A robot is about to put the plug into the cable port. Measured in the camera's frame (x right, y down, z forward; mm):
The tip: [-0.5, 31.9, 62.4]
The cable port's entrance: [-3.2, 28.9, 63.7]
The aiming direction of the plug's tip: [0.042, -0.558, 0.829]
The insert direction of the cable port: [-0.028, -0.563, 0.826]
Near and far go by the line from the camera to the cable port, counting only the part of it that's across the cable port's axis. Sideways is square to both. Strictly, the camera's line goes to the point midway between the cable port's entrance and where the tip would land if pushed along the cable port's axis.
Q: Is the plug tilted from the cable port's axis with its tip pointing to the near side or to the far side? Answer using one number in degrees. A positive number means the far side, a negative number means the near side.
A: 0
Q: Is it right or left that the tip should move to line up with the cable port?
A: left
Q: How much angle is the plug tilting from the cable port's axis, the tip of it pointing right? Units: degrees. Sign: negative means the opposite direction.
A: 4
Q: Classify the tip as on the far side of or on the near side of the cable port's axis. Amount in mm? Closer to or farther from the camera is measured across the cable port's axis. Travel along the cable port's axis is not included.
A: 2 mm to the far side
